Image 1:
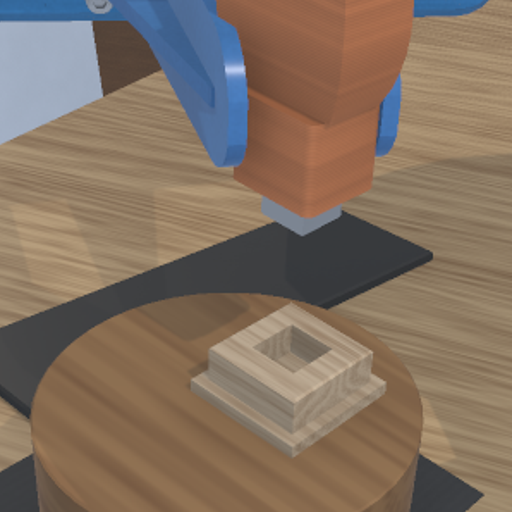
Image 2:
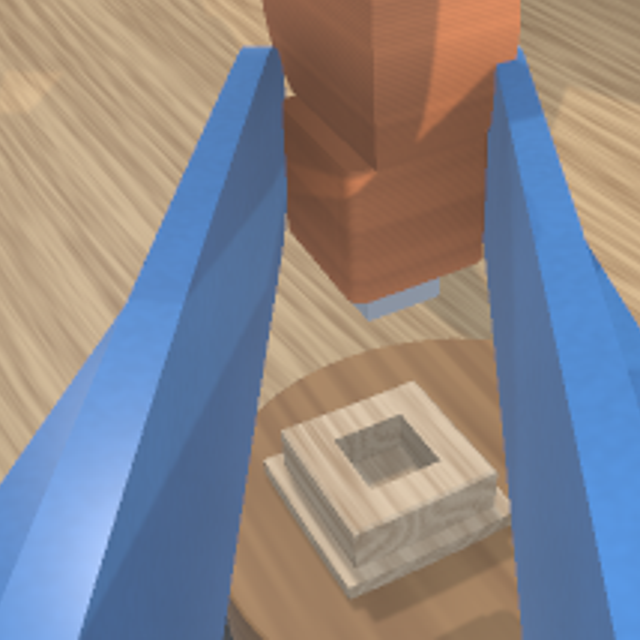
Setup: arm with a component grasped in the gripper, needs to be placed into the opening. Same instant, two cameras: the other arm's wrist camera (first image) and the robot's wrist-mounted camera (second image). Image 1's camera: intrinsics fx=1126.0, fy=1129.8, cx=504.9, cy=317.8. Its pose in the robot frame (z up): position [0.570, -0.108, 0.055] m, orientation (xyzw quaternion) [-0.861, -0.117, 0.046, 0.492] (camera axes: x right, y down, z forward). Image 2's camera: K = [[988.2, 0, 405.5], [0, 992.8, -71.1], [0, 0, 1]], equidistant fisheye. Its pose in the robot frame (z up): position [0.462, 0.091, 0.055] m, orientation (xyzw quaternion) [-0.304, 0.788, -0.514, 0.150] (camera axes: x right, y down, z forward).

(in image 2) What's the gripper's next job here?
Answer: It's lined up and straight, so guide it straight in.
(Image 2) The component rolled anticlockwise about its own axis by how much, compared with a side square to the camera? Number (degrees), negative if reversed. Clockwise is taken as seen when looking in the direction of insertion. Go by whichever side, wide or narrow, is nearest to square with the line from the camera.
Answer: 29
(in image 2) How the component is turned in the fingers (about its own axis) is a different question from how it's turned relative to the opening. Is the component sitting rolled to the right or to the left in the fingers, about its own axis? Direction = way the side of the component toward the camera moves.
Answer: Right
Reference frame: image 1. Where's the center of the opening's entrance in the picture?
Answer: [292, 348]
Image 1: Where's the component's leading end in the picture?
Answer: [301, 215]
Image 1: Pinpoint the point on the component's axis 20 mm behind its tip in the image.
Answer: [308, 93]
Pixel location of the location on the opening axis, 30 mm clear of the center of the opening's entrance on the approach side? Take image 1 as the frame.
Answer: [302, 188]
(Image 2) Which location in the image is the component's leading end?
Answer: [383, 288]
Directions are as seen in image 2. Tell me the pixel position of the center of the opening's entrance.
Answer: [386, 450]
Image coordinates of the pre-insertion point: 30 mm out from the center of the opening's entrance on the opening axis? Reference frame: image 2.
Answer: [383, 250]
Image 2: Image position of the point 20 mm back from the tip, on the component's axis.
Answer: [381, 118]
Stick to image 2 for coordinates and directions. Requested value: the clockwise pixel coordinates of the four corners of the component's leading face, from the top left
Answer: [331, 279], [397, 257], [437, 296], [368, 321]
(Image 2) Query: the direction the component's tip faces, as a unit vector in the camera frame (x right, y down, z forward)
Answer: [0.00, 0.95, 0.30]
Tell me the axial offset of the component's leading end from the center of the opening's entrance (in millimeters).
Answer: 25.2
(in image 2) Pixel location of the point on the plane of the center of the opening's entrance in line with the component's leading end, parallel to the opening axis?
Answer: [386, 450]
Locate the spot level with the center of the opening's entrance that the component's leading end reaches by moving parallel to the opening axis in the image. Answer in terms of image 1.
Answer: [292, 348]
